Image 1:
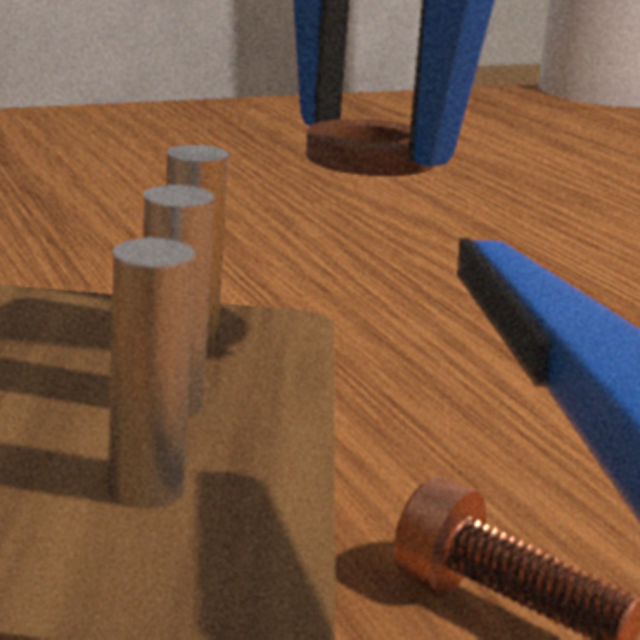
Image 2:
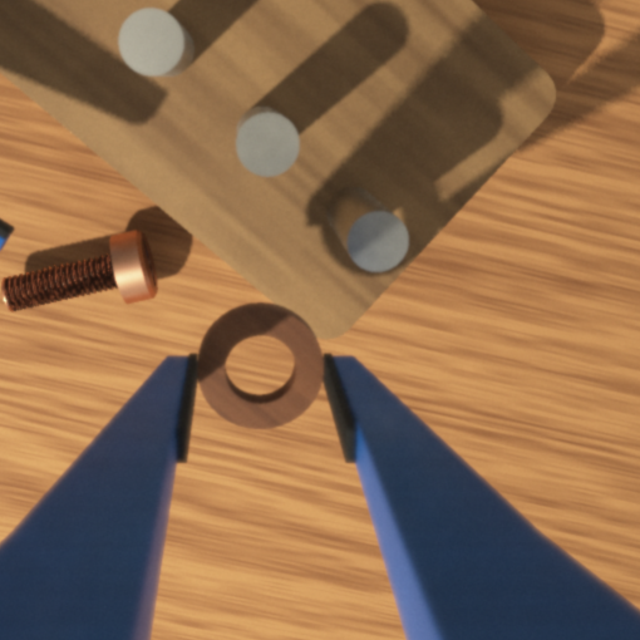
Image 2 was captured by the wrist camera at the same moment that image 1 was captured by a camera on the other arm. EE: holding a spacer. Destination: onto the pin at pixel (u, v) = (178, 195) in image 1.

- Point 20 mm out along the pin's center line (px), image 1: (184, 52)
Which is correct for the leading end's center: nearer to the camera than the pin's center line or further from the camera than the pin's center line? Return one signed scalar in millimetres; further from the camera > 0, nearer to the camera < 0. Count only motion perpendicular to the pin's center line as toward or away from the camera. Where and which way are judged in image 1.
20.9
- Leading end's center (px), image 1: (370, 159)
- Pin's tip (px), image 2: (267, 144)
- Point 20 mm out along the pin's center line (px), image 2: (273, 156)
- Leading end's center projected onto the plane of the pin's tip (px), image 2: (259, 359)
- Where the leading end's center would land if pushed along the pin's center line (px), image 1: (369, 167)
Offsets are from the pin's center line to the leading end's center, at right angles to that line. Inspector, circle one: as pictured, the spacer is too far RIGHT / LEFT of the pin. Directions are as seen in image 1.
Right
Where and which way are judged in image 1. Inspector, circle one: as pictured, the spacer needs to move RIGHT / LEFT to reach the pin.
Left
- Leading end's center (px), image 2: (259, 361)
